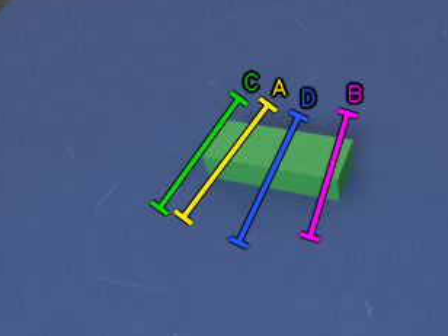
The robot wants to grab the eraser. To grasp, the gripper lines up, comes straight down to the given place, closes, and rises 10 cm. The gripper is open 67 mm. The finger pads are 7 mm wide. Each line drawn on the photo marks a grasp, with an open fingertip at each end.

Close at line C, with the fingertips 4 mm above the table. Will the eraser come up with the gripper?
No
